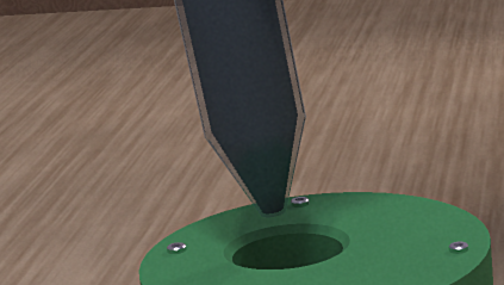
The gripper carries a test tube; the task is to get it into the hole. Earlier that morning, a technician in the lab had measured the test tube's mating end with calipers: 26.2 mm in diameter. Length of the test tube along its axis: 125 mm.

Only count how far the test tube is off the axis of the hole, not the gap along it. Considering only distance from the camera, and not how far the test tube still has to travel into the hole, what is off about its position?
It is too far from the camera
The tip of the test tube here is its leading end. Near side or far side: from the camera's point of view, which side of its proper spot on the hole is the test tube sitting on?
Far side
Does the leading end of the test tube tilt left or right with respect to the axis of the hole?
right
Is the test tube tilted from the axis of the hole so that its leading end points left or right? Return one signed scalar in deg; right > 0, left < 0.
5
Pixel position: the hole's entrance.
(286, 245)
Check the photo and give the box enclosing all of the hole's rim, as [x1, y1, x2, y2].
[231, 226, 342, 266]
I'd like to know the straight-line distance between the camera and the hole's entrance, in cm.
41.8 cm
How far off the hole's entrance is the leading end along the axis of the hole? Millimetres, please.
8.8 mm
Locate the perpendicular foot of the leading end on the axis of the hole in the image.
(283, 214)
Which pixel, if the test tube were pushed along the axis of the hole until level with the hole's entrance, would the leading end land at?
(277, 244)
